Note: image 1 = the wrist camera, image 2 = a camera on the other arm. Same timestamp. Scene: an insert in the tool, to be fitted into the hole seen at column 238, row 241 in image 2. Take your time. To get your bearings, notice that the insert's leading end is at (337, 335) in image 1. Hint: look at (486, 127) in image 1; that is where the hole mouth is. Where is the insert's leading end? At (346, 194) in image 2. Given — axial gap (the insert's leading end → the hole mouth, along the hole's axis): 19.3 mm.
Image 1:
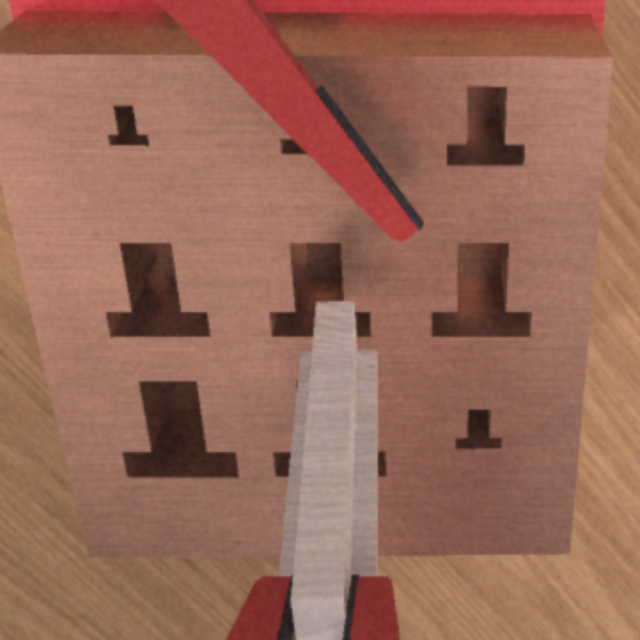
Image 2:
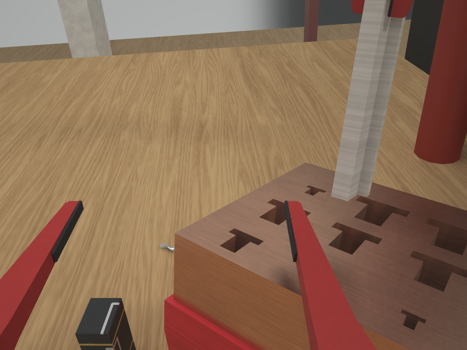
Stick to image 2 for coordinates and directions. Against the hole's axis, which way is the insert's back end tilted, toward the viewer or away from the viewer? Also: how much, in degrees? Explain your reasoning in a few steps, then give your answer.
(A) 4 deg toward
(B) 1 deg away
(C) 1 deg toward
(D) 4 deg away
If it were straight, the insert would be seen about 67° from end-on
It's seen about 71° from end-on
Its back end leans 71 - 67 = 4° away from the viewer, so its tip points toward the viewer
Final answer: D
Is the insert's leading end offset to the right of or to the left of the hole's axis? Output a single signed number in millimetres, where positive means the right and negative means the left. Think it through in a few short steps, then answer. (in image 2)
Tip at (346, 194), hole at (238, 241)
Gap along the axis ≈ 19.3 mm
Pushed straight in, it lands at (338, 235)
Its miss has a component of 97.9 px to the right
Scale that way ≈ 2.48 px/mm
Offset = 97.9 / 2.48 = 39.5 mm
Final answer: +39.5
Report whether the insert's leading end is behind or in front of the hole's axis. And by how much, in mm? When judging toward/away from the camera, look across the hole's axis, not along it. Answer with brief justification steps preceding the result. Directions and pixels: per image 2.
Image 2: tip at (346, 194), hole at (238, 241)
Image 1: tip at (337, 335), hole at (486, 127)
Let g be the gap along the axis, d the offset away from image 2's camera, and s the offset to the right in image 2
s ≈ 39.5 mm
In image 2 it looks 22.9 mm out along the axis: 0.85 g + 0.52 d - 0.07 s = 22.9
In image 1 it looks 32.6 mm out along the axis: 0.3 g + 0.92 d + 0.26 s = 32.6
Solving: g = 19.2 mm, d = 18.0 mm
Final answer: Behind, 18.0 mm
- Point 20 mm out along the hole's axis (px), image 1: (491, 163)
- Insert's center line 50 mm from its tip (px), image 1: (328, 505)
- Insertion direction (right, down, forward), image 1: [-0.03, -0.58, 0.81]
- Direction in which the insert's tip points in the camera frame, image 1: [-0.06, -0.64, 0.77]
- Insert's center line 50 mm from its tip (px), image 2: (369, 66)
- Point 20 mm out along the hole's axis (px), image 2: (242, 196)
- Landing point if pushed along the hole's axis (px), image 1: (343, 291)
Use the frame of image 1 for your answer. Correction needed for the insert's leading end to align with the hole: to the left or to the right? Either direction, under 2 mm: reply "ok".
Right
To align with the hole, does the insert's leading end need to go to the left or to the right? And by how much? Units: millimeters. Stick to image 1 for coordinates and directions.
Right, 26.9 mm
